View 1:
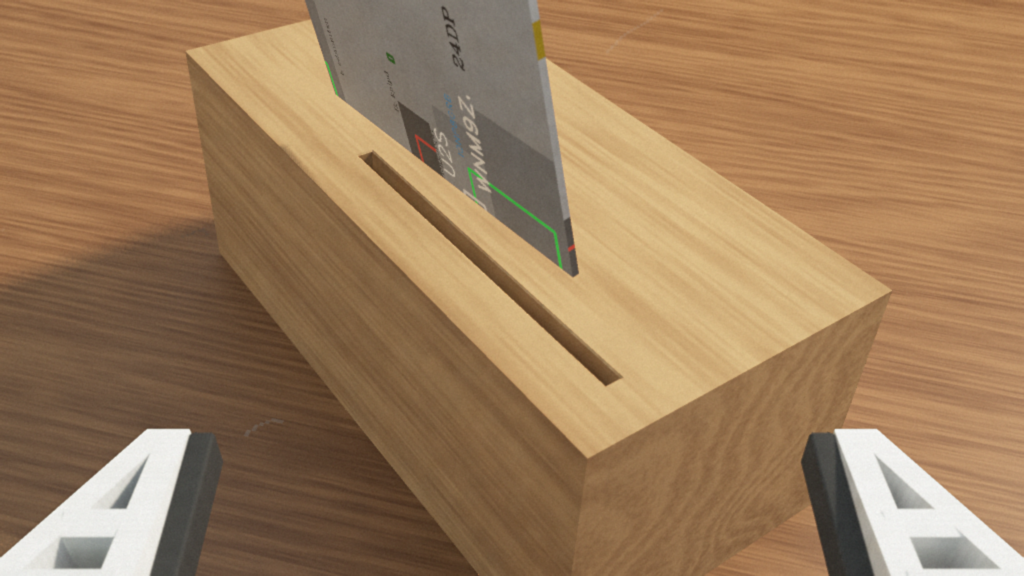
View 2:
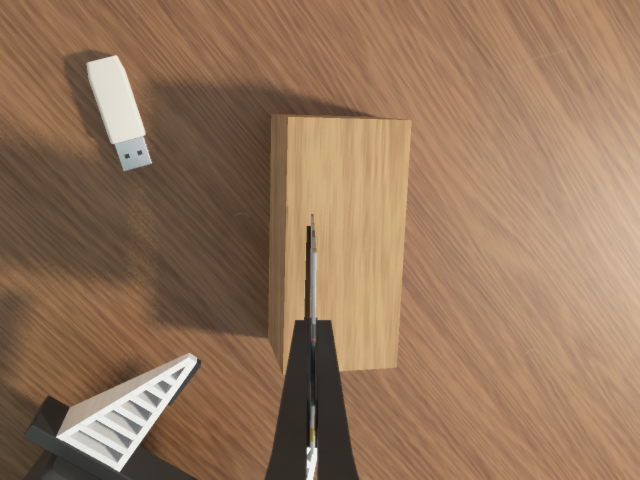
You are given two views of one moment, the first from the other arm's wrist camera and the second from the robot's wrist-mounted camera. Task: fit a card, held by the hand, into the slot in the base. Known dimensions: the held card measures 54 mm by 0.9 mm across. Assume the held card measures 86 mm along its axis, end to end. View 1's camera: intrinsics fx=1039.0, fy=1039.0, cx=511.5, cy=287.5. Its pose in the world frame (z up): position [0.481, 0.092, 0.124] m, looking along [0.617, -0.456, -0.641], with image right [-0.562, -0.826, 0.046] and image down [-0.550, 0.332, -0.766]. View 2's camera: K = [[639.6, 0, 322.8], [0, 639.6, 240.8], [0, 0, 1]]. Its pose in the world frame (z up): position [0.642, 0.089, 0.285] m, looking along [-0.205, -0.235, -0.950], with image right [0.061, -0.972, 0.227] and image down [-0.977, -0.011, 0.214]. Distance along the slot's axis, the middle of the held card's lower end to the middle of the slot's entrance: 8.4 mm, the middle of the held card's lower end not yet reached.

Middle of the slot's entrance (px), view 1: [473, 252]
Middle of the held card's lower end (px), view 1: [441, 173]
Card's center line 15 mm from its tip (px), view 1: [415, 72]
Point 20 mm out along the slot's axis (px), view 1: [477, 116]
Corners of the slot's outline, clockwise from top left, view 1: [358, 155], [372, 150], [620, 376], [604, 384]
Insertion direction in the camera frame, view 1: [-0.05, 0.77, 0.64]
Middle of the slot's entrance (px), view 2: [307, 293]
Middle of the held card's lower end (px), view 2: [311, 282]
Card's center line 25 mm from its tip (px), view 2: [311, 298]
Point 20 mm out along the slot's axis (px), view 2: [318, 308]
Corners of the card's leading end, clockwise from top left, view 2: [311, 217], [313, 217], [311, 346], [309, 346]
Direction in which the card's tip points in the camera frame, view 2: [-0.02, -0.16, 0.99]
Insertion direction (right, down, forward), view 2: [-0.23, -0.21, 0.95]
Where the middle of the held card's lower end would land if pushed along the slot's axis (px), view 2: [307, 276]
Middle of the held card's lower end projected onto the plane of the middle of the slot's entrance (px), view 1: [441, 226]
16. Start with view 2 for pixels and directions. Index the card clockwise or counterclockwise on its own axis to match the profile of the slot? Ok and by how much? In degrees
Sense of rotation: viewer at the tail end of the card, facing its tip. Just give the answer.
1° clockwise
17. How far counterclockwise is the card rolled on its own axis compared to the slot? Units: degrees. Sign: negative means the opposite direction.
1
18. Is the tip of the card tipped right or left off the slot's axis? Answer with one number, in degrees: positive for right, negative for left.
12
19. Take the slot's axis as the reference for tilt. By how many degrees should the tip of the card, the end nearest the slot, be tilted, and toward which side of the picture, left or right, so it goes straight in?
12° to the left
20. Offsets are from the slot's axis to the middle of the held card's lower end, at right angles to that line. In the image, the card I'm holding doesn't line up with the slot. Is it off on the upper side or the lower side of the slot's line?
upper
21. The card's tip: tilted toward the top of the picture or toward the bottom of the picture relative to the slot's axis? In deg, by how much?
4° down
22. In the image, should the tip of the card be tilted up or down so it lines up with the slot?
up
